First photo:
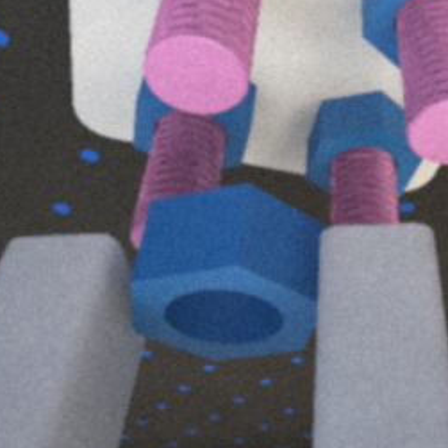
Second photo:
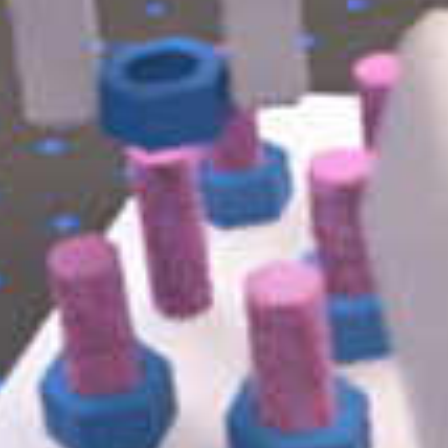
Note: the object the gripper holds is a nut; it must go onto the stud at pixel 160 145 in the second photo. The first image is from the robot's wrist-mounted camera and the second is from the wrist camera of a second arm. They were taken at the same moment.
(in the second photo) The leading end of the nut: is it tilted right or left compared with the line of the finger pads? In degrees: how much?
0 degrees
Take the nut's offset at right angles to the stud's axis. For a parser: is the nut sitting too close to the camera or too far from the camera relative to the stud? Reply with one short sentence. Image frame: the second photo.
It is too close to the camera.
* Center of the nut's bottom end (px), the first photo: (235, 238)
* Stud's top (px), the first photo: (195, 79)
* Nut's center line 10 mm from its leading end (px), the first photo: (224, 317)
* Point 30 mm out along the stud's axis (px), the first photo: (141, 328)
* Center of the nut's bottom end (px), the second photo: (169, 122)
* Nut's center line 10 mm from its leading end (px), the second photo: (162, 67)
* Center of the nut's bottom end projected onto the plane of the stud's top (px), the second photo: (178, 186)
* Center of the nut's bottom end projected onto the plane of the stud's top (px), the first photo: (245, 161)
